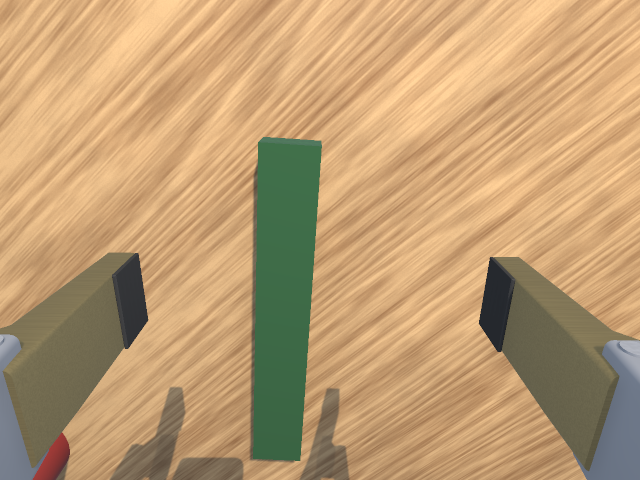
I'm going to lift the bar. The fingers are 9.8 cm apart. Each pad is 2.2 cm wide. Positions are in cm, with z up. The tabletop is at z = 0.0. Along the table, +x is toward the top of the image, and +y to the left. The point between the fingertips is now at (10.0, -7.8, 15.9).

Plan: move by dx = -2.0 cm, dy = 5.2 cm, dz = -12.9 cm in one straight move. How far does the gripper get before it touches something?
All the way

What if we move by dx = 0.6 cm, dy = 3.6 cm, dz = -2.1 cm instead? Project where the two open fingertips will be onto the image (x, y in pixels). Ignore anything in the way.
(54, 242) and (352, 245)

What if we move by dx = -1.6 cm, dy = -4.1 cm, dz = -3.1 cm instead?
(295, 286) and (558, 289)

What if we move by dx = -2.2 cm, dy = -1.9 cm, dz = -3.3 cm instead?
(236, 299) and (493, 301)
